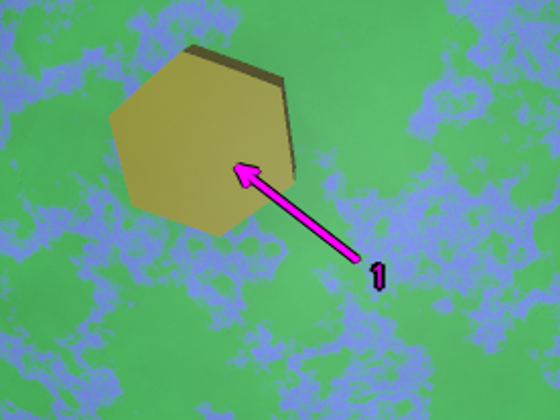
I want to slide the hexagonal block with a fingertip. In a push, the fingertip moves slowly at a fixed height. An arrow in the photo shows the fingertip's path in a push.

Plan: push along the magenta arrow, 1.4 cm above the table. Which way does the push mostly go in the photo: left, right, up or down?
left

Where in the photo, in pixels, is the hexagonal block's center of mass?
(205, 140)

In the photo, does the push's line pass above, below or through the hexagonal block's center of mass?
Through it

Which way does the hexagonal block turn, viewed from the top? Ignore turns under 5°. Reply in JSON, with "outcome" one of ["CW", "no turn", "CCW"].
{"outcome": "no turn"}
